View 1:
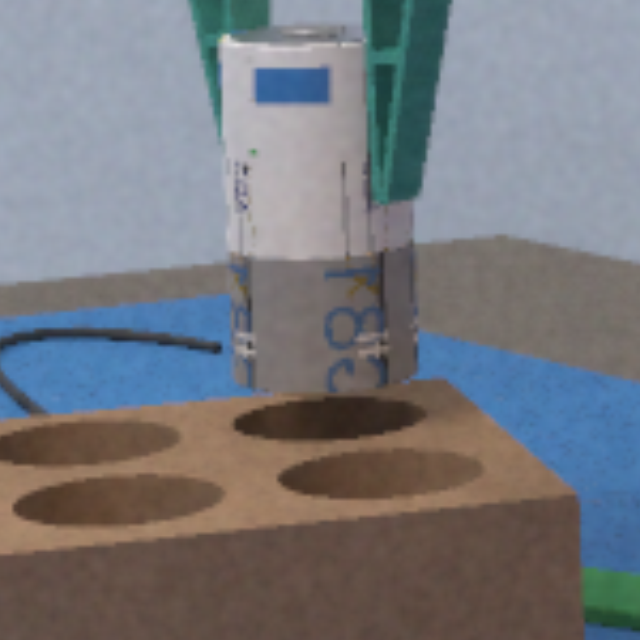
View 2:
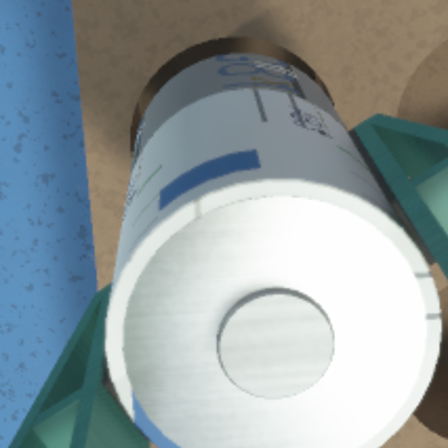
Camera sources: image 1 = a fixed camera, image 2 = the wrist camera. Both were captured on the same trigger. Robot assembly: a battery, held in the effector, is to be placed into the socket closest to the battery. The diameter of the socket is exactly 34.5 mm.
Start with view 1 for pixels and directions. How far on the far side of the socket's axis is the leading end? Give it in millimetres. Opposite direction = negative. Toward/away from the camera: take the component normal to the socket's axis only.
-0.4

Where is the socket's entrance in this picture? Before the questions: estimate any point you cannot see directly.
[329, 418]

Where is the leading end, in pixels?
[326, 374]

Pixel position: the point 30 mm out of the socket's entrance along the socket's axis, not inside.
[322, 252]

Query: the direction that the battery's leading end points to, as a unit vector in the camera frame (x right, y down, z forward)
[0.03, 1.00, 0.09]

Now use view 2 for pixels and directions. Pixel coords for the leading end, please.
[240, 156]

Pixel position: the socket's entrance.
[235, 140]

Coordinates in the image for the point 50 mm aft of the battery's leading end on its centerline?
[266, 292]

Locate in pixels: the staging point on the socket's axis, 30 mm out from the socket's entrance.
[246, 202]

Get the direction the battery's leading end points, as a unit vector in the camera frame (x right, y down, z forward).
[-0.06, -0.26, 0.96]

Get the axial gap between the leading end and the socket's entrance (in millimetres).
8.0 mm

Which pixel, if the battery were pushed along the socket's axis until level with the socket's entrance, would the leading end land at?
[237, 141]

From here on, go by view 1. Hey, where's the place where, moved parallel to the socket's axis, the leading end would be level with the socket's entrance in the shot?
[328, 419]

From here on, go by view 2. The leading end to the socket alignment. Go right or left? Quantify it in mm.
left, 0.4 mm
